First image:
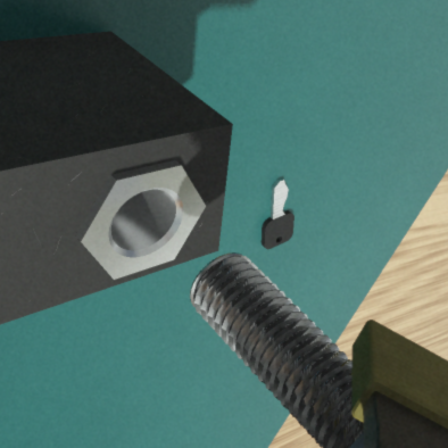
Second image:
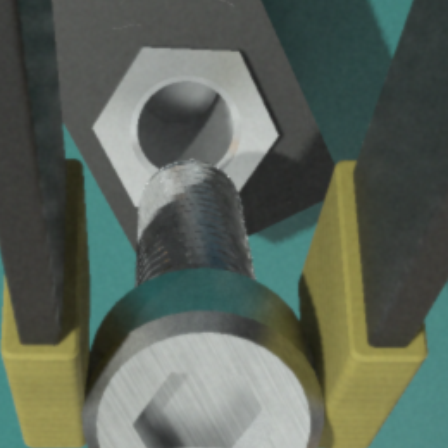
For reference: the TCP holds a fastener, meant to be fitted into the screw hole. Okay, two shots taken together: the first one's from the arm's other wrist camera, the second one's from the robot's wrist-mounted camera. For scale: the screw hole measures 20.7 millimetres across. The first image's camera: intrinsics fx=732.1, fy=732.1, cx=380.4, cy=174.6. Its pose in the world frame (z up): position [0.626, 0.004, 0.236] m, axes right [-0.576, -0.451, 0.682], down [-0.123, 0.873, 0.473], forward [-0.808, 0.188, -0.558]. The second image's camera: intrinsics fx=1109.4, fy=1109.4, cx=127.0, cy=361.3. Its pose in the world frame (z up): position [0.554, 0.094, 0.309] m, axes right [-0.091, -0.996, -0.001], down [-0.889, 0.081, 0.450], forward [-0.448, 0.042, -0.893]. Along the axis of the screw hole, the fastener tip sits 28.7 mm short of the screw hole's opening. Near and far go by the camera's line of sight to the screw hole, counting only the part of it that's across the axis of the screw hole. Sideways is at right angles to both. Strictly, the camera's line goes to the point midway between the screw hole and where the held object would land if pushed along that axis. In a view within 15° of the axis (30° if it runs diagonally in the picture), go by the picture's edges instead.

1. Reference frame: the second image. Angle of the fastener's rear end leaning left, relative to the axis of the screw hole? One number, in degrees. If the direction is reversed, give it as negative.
2
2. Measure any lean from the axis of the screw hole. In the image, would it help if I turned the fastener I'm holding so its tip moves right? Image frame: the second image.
No
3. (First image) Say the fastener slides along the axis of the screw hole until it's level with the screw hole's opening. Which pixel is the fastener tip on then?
(165, 227)
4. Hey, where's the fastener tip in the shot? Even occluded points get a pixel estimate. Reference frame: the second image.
(189, 207)
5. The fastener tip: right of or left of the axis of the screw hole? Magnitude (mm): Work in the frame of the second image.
Left, 2 mm
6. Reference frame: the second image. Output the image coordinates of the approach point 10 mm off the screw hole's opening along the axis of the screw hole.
(187, 144)
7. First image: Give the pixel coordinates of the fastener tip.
(219, 280)
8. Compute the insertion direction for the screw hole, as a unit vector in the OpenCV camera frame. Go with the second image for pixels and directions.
[0.00, -0.45, 0.89]
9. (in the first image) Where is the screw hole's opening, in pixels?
(147, 222)
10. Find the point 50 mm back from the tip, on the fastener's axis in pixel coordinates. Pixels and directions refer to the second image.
(196, 319)
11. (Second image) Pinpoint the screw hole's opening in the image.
(185, 131)
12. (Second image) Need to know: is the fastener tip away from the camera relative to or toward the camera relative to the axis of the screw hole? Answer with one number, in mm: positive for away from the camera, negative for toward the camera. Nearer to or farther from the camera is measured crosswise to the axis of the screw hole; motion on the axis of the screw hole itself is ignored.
7
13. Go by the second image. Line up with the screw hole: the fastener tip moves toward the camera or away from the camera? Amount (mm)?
Toward, 7 mm
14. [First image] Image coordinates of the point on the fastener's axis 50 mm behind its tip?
(334, 400)
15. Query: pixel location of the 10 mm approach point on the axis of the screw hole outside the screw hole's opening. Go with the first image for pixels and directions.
(165, 240)
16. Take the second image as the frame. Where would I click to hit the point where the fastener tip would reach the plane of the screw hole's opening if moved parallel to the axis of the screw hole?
(183, 163)
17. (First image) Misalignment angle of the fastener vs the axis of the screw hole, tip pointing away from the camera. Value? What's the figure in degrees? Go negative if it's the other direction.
-2
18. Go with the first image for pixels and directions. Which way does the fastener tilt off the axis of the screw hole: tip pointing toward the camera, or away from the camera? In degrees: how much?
Toward, 2°
